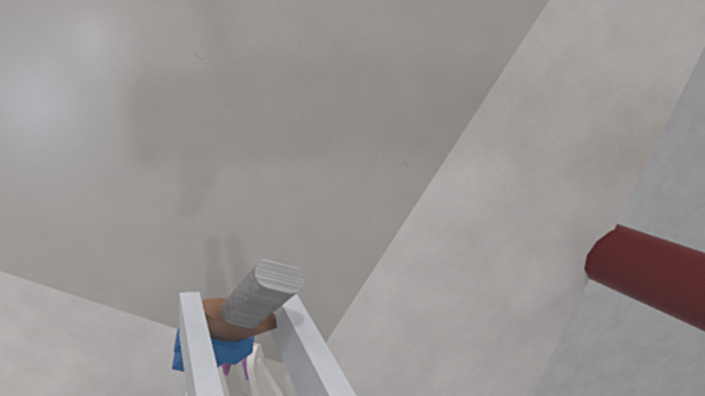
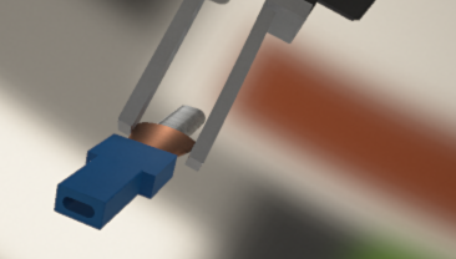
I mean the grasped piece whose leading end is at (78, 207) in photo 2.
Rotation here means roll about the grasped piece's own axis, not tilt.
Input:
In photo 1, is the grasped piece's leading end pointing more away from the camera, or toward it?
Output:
Away
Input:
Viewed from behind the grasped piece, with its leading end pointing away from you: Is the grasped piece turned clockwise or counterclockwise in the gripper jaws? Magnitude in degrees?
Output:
Clockwise, 13 degrees
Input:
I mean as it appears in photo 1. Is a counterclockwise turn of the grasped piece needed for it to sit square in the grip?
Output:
Yes
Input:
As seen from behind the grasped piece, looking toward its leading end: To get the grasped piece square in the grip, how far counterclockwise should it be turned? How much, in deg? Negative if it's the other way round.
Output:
+13
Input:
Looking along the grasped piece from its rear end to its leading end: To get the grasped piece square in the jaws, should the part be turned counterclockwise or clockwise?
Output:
Counterclockwise
